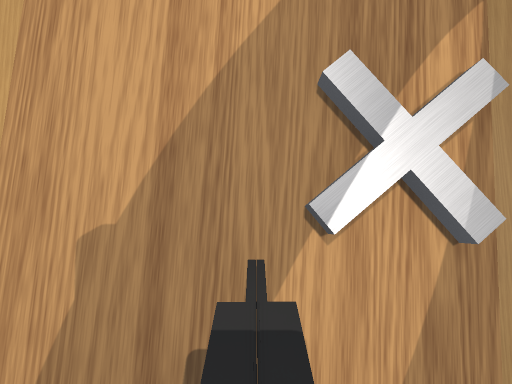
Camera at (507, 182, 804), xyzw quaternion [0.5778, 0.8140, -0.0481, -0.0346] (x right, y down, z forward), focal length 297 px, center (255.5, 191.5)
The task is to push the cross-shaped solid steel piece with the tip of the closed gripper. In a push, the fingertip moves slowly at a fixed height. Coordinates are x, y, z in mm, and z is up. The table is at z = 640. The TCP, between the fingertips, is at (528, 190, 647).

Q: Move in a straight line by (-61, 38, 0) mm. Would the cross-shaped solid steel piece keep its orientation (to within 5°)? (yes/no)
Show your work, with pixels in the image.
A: The push goes from (256, 272) to (360, 186).
In the image, it goes mostly right.
The center of mass is at (404, 146).
The push's line passes through the center of mass.
Pushing right, through the center of mass, slides it with almost no turn.
Answer: yes
